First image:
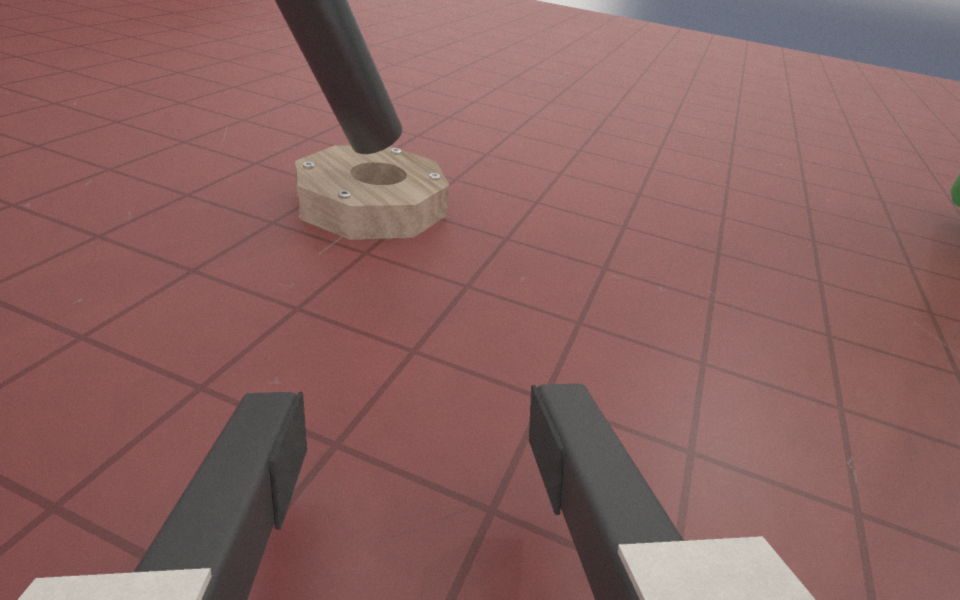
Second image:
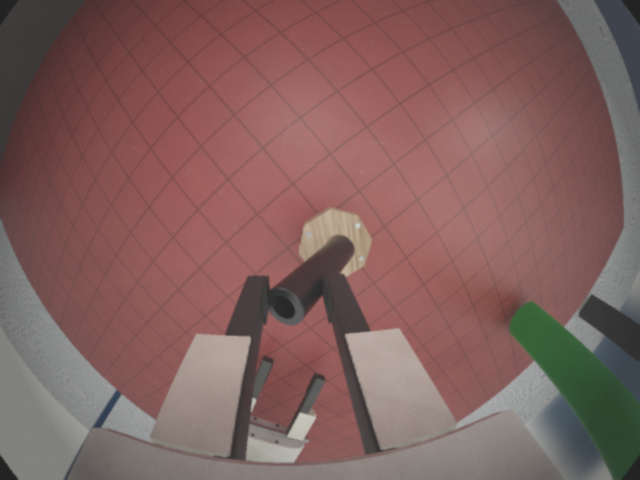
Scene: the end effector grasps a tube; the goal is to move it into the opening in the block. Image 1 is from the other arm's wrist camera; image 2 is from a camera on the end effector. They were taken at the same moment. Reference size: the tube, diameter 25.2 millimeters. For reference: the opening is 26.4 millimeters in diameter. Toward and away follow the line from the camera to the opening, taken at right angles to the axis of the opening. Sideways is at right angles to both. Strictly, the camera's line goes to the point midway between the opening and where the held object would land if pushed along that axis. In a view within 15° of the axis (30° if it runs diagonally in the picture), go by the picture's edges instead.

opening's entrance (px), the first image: [378, 173]
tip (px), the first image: [376, 136]
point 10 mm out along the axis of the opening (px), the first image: [379, 153]
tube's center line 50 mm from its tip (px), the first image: [327, 33]
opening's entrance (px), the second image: [338, 247]
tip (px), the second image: [341, 249]
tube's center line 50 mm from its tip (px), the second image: [319, 271]
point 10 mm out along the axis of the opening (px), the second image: [340, 250]
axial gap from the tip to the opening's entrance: 16 mm
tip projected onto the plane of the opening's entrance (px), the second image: [338, 243]
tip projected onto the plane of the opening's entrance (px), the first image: [376, 170]
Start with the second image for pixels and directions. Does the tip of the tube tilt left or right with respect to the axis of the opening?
right
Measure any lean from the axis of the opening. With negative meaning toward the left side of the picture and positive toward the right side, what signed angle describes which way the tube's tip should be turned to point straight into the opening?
-25°
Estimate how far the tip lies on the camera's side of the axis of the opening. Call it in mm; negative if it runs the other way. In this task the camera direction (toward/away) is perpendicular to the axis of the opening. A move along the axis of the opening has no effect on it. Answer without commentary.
+3
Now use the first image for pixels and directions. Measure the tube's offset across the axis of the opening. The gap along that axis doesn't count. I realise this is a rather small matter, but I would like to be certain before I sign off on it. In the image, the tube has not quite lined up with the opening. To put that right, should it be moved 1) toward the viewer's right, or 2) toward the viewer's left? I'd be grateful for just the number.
1
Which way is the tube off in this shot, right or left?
It's off to the left.
